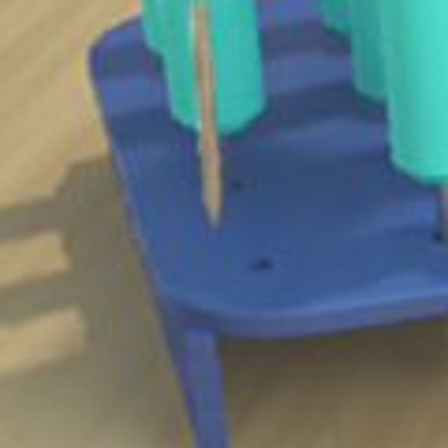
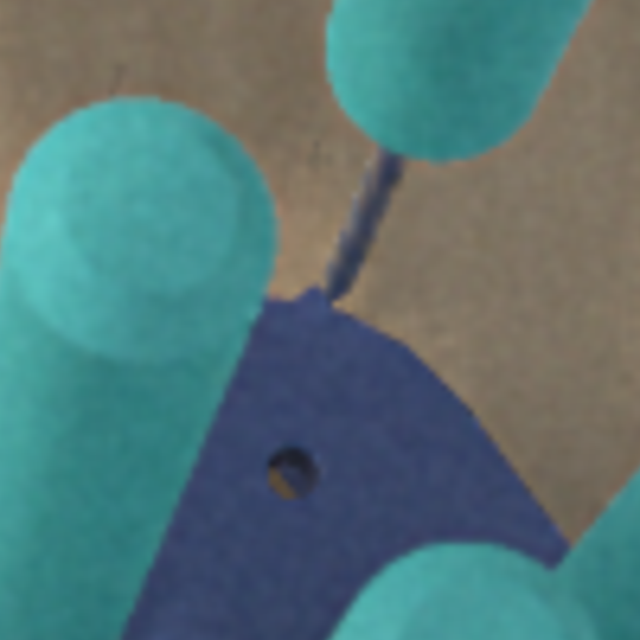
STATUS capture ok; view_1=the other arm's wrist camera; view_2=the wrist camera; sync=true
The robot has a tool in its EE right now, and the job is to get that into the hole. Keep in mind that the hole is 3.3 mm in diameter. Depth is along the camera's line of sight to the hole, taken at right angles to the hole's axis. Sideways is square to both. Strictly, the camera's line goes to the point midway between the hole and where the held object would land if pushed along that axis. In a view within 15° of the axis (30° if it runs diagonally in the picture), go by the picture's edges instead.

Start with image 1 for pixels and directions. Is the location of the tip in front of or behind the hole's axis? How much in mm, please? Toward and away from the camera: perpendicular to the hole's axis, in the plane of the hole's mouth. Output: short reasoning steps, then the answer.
Image 1: tip at (215, 225), hole at (256, 264)
Image 2: tip at (329, 301), hole at (294, 473)
Let g be the gap along the axis, d the offset away from image 1's camera, and s the offset to the right in image 1
s ≈ -4.0 mm
In image 1 it looks 4.7 mm out along the axis: 0.89 g + 0.45 d = 4.7
In image 2 it looks -2.8 mm across the axis (right is positive): 0.84 d - 0.54 s = -2.8
Solving: g = 8.3 mm, d = -5.9 mm
So: 5.9 mm in front

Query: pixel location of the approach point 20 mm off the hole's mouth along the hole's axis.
(238, 102)

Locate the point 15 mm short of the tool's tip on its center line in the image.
(205, 99)

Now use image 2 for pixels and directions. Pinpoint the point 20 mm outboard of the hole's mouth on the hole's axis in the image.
(366, 335)

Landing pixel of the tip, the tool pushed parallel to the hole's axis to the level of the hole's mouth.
(301, 359)

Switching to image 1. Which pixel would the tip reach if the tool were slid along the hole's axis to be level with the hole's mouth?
(223, 291)
